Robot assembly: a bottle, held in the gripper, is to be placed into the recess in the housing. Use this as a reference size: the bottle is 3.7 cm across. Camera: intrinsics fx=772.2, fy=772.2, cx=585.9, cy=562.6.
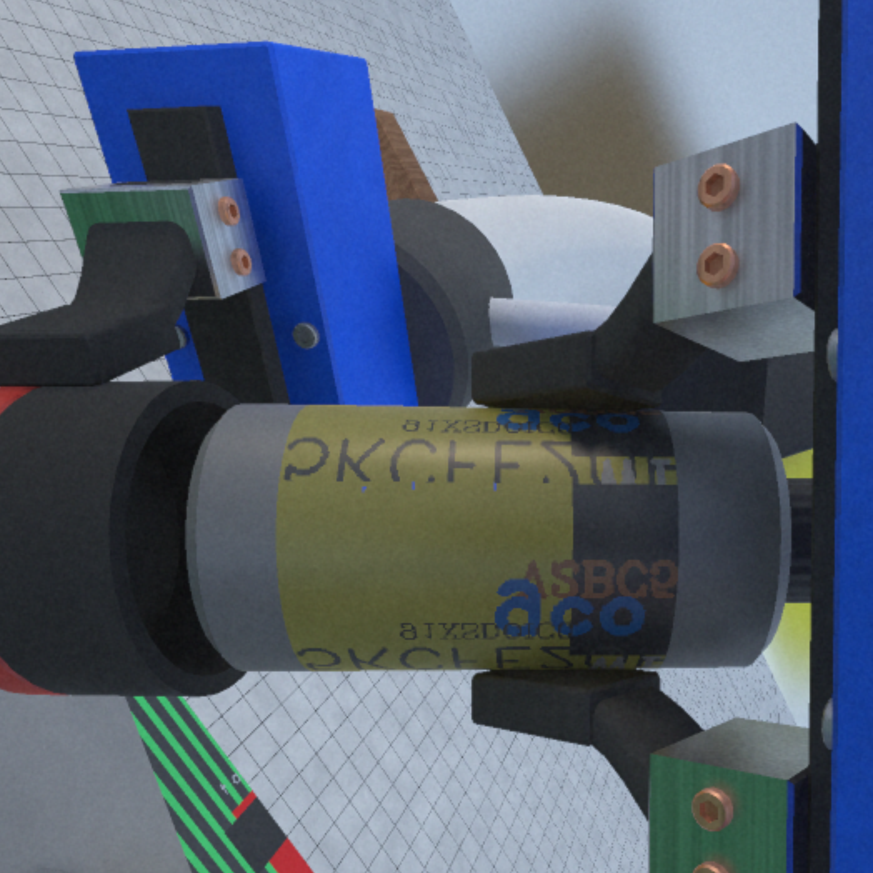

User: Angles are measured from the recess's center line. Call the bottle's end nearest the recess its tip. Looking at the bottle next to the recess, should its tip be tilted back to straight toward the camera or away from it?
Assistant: Its tip should be tilted back away from the camera.
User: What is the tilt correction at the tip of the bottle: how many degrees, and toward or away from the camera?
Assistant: 8° away from the camera
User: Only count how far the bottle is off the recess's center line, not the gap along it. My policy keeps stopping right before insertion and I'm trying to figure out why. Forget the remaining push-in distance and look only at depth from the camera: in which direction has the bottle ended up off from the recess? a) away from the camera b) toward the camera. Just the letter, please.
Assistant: b
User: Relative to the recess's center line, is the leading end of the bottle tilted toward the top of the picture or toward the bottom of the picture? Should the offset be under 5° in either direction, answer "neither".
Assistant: neither
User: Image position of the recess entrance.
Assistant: (215, 539)
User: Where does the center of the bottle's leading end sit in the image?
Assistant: (237, 538)
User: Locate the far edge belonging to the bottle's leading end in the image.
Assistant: (275, 538)
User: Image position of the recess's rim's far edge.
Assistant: (278, 539)
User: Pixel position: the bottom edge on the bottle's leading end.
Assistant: (238, 655)
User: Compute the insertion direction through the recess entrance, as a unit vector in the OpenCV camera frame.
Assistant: [-1.00, 0.00, 0.07]
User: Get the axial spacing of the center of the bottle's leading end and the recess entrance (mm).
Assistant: 6.6
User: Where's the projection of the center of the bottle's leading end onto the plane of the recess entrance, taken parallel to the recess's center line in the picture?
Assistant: (191, 538)
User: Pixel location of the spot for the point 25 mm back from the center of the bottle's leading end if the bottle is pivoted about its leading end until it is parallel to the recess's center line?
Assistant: (412, 537)
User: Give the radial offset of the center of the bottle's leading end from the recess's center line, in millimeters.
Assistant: 6.0
